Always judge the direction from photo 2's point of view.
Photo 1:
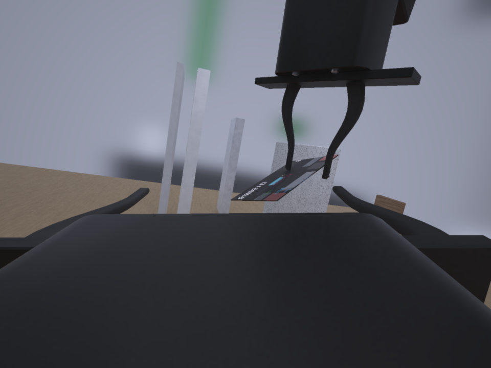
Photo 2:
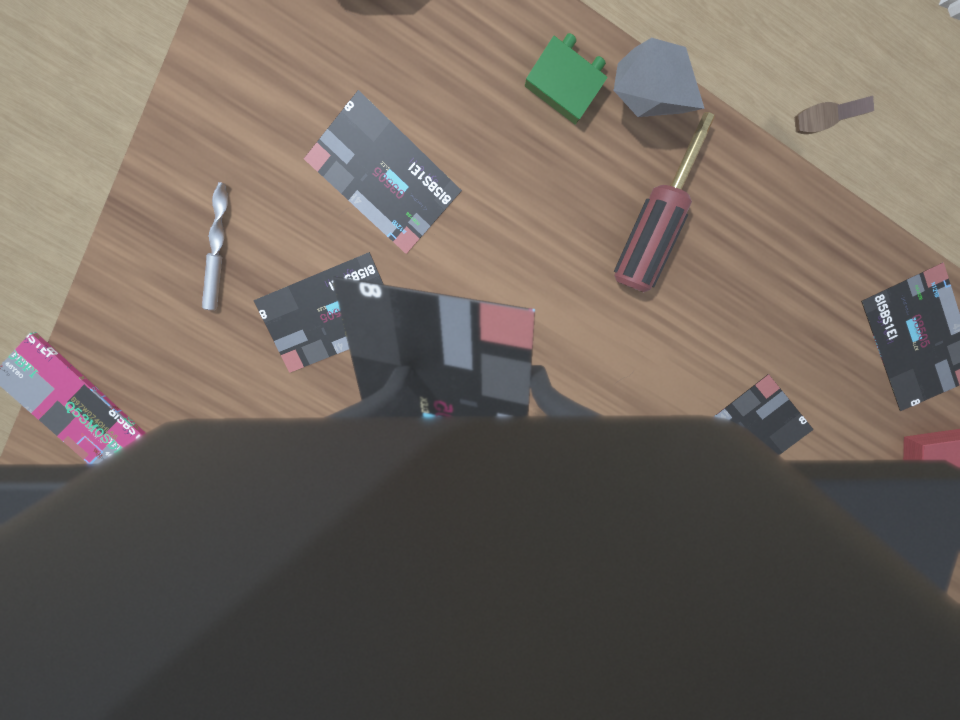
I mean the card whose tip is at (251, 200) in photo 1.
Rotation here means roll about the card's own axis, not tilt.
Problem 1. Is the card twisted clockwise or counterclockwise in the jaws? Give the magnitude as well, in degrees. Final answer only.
clockwise, 17.7°
